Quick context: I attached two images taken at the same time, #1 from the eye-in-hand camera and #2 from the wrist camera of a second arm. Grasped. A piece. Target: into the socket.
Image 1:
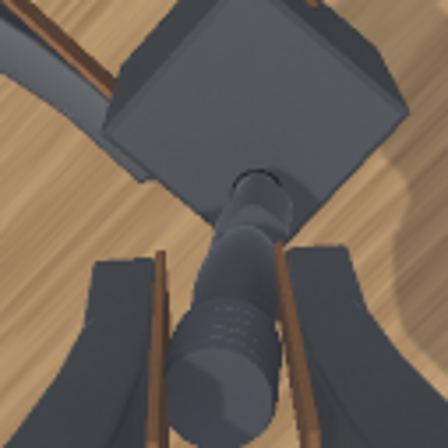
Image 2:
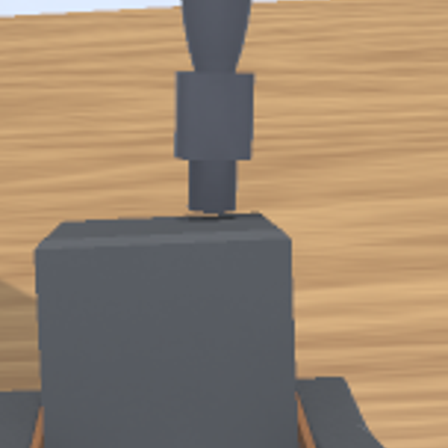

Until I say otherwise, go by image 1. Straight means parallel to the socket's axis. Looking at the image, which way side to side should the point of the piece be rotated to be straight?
Left
